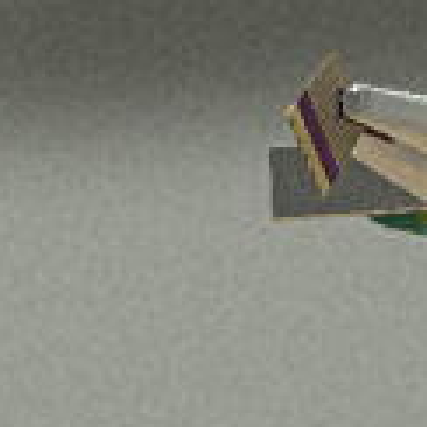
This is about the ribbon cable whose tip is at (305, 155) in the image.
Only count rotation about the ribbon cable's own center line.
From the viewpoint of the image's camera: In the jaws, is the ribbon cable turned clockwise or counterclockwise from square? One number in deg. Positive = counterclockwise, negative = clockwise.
9.8
